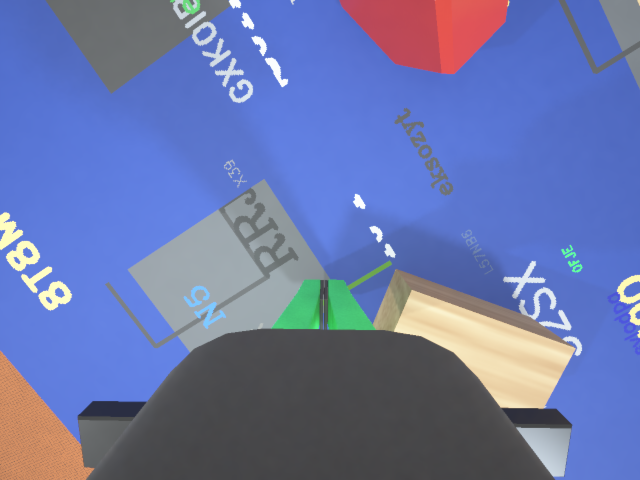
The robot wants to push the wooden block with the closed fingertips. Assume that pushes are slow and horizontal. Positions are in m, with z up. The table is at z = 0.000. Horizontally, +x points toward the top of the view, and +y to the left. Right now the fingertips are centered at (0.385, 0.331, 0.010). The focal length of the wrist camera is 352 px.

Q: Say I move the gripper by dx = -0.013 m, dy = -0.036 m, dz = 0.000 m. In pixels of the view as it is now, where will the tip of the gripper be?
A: (399, 321)

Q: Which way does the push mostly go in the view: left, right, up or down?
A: right

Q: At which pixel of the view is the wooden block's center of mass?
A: (458, 346)

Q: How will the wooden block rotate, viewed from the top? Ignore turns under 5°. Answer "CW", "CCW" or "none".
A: none
